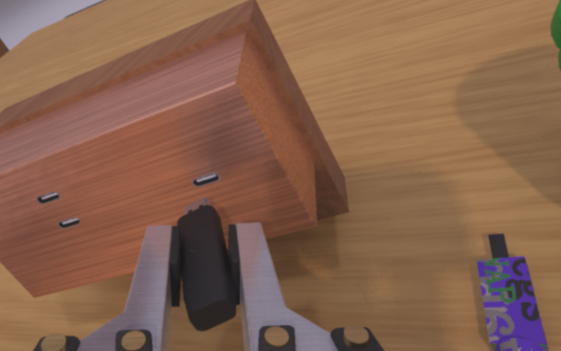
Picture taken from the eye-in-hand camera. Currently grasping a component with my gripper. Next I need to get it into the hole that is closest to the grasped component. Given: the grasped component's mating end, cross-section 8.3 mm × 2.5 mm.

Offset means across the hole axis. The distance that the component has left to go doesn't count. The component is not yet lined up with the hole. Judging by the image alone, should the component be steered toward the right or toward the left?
Toward the right

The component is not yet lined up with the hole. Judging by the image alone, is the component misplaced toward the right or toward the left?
Toward the left

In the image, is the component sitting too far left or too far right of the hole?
Left

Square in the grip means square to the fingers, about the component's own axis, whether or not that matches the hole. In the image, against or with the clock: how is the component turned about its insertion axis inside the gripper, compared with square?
against the clock

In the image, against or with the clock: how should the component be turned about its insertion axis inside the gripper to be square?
with the clock

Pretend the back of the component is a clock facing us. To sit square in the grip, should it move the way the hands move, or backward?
It should move the way the hands move, 25.1°.

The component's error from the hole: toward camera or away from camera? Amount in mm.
Away from camera, 5.5 mm.

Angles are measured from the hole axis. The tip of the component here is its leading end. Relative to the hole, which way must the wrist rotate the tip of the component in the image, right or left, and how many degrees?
Right, 13.5 degrees

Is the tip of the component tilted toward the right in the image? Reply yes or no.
no

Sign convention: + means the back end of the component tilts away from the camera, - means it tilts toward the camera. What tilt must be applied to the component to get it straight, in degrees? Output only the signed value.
+9.5

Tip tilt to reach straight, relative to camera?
9.5° toward the camera.

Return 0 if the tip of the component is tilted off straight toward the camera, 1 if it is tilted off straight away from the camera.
1
